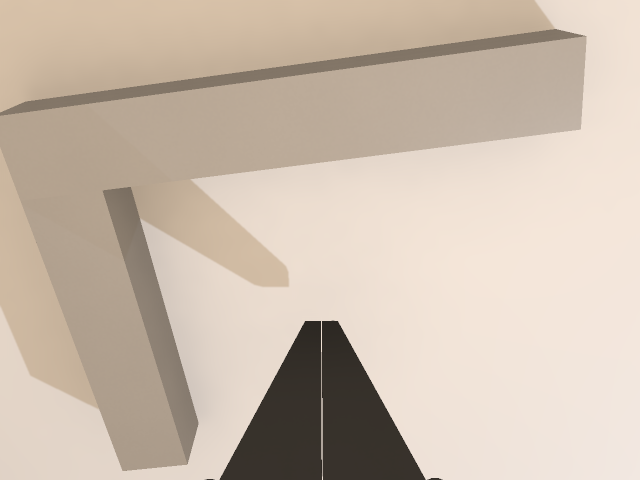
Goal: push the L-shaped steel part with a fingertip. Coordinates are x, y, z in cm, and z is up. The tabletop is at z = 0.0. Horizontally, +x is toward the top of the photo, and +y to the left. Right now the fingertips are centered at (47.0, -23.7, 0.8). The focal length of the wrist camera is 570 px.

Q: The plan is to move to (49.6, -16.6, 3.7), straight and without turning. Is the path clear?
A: Yes

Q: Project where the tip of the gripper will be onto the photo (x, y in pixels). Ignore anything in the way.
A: (7, 301)

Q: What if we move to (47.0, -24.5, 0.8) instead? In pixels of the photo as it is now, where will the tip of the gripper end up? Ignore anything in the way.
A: (349, 327)

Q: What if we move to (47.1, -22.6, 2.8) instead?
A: (279, 364)

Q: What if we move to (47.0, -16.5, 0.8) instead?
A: (73, 327)
